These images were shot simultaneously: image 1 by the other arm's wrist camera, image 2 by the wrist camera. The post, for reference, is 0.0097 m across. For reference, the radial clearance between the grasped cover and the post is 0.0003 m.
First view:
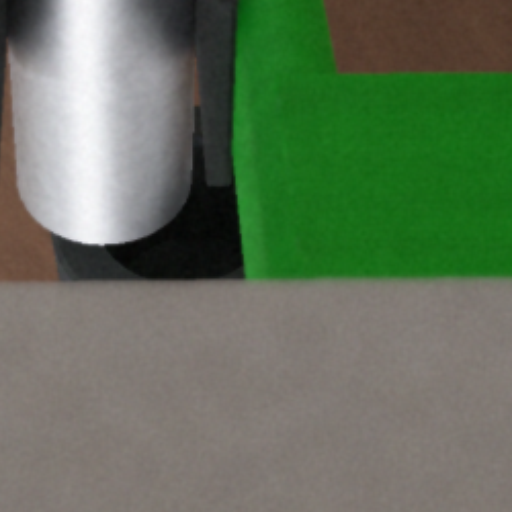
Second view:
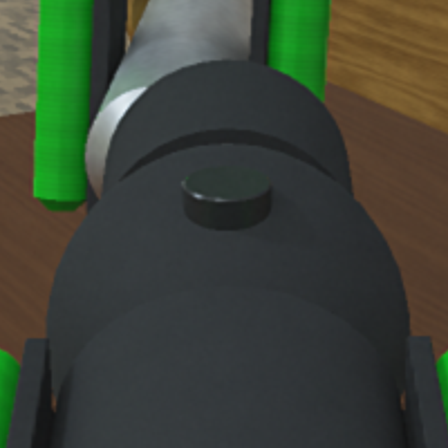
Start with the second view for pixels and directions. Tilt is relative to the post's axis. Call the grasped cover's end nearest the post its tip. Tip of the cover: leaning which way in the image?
Left

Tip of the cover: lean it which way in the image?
Right

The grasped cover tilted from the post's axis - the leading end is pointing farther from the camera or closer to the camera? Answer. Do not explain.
Closer
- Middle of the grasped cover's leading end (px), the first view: [184, 207]
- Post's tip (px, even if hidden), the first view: [104, 196]
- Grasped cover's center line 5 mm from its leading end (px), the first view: [189, 258]
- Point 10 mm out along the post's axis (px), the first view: [106, 306]
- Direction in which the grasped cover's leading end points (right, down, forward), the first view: [-0.09, -0.70, -0.71]
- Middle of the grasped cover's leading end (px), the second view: [227, 175]
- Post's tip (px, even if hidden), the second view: [157, 168]
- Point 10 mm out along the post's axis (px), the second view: [140, 220]
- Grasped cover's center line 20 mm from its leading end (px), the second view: [228, 316]
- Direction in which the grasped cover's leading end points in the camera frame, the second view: [-0.01, -0.52, 0.85]
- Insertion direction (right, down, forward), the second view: [0.07, -0.45, 0.89]
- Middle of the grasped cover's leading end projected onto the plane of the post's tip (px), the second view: [228, 171]
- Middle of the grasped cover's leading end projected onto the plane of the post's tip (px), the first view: [184, 196]
